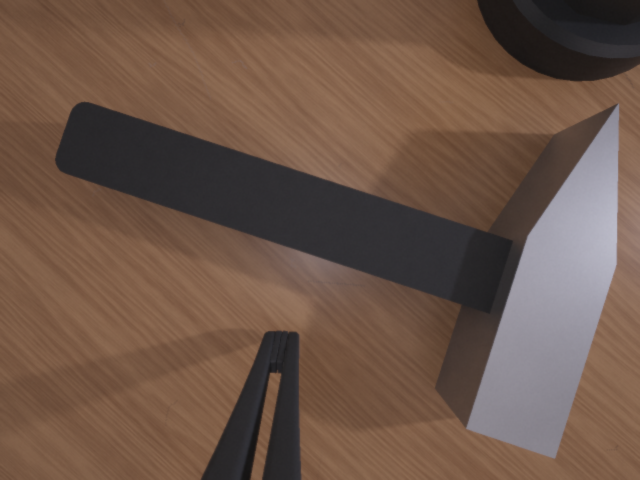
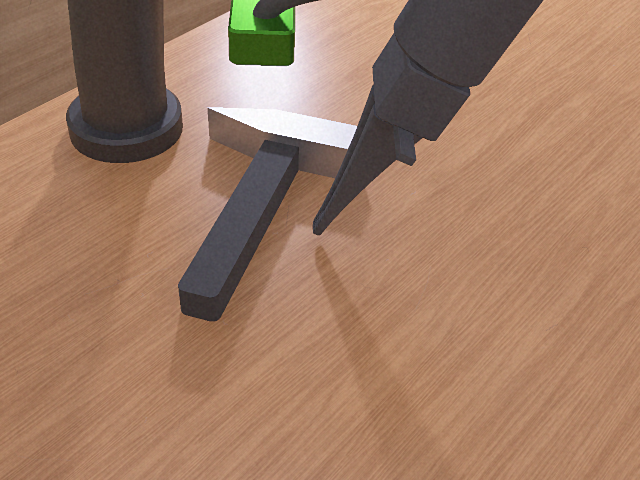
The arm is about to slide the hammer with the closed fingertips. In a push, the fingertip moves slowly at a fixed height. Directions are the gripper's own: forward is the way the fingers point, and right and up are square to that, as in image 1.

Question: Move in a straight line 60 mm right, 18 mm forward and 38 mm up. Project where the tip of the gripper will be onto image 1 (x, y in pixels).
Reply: (436, 235)

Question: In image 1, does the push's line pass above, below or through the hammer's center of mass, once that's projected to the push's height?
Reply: Above it

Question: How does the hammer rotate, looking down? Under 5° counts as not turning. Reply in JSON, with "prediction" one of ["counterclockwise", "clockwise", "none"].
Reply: {"prediction": "clockwise"}

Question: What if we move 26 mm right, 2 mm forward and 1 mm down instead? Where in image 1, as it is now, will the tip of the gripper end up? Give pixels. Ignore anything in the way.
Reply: (348, 335)

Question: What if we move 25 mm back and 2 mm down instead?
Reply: (273, 393)

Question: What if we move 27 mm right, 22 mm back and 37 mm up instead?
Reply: (362, 290)
